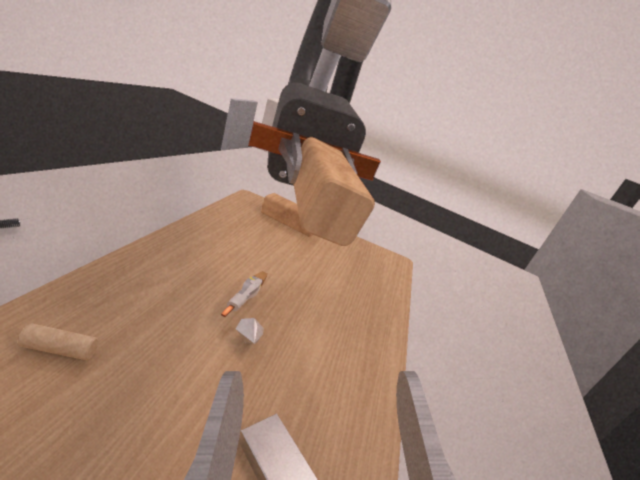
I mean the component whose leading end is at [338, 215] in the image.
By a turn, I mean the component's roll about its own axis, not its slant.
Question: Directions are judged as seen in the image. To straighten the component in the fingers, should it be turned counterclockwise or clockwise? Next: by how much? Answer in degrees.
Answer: 9.6 degrees counterclockwise
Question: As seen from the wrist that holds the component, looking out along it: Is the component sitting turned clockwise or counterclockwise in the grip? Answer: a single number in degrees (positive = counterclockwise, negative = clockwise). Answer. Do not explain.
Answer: 9.6
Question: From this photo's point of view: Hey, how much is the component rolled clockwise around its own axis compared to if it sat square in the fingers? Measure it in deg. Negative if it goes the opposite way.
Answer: 9.6
